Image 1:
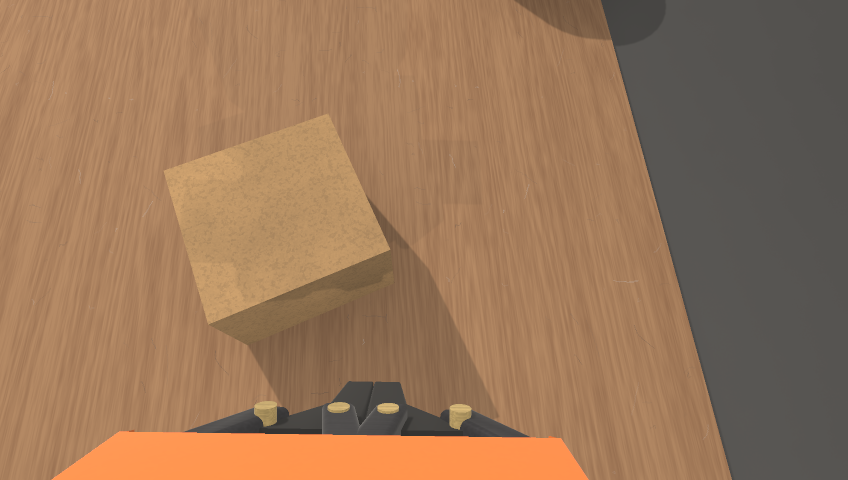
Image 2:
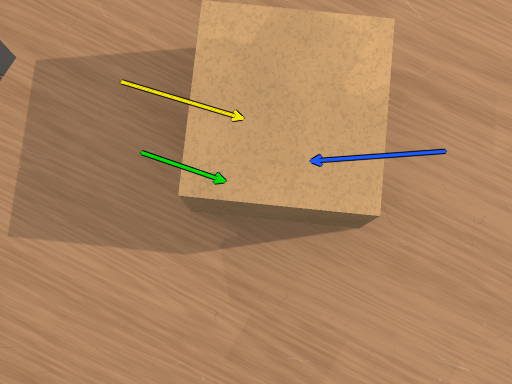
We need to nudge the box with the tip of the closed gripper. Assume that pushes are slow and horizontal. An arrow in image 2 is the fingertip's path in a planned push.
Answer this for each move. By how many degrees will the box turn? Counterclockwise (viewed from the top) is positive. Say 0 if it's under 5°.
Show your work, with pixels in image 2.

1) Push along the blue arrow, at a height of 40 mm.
Center of mass: (285, 121)
Path: (444, 151) to (312, 160)
Looking along the push, its line passes 19 mm left of the center of mass.
Pushing on the left turns it clockwise.
Answer: -31
